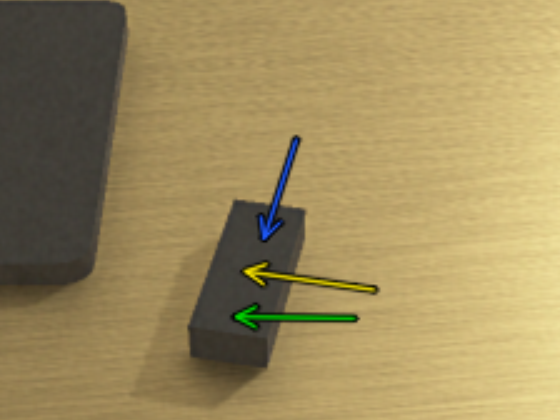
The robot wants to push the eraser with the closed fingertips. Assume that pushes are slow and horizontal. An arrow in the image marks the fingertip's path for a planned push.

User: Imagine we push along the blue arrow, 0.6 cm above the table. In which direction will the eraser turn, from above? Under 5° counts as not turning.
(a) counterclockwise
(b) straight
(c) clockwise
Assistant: b
